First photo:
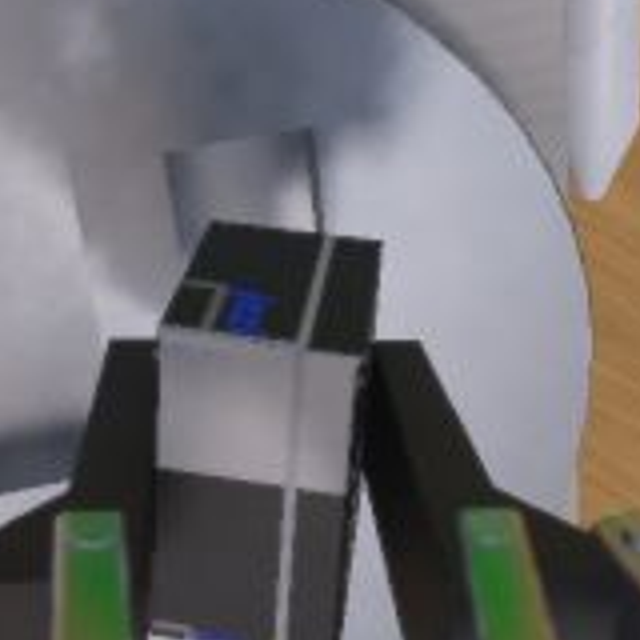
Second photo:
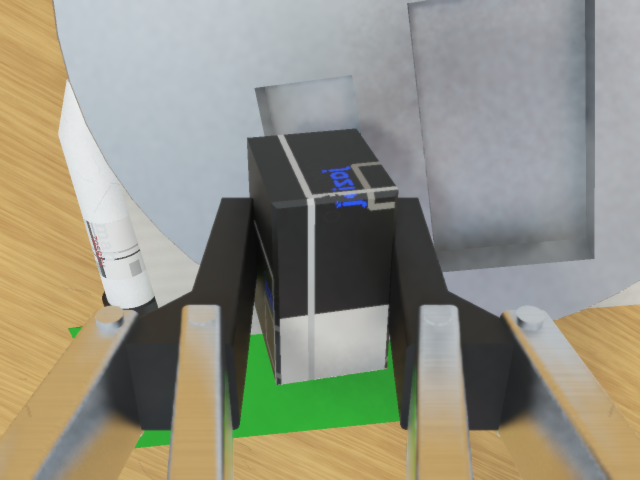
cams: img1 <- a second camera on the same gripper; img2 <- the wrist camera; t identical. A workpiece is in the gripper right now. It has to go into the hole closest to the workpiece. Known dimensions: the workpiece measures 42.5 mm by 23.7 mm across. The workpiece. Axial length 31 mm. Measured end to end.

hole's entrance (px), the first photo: x=254, y=257
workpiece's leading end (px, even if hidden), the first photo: x=288, y=363
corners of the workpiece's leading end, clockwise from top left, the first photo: x=218, y=223, x=376, y=242, x=354, y=495, x=207, y=473
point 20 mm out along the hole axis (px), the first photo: x=273, y=322
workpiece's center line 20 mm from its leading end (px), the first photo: x=264, y=450
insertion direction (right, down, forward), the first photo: [-0.17, -0.31, 0.93]
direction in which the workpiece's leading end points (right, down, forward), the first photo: [0.16, -0.27, 0.95]
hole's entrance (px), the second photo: x=317, y=161
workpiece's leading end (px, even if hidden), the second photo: x=302, y=218
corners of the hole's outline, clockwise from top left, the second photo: x=254, y=87, x=352, y=75, x=375, y=230, x=286, y=238
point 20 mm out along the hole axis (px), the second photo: x=308, y=195
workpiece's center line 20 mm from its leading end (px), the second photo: x=322, y=265
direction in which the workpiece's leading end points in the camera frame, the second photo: [-0.23, -0.50, 0.84]
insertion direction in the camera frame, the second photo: [0.10, -0.49, 0.87]
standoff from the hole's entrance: 31.2 mm
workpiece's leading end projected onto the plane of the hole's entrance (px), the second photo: x=316, y=163
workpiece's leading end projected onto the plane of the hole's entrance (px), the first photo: x=256, y=255
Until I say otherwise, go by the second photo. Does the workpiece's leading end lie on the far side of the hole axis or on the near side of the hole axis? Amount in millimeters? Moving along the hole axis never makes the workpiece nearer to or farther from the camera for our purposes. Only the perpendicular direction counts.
0.4 mm to the far side
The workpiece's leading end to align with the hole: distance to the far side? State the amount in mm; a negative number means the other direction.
-0.4
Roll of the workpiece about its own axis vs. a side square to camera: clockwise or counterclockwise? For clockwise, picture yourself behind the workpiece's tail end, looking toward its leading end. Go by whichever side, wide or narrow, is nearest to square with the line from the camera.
clockwise
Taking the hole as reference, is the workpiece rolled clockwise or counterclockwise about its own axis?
clockwise
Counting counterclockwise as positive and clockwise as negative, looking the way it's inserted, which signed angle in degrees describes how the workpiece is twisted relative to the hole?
-9.7°
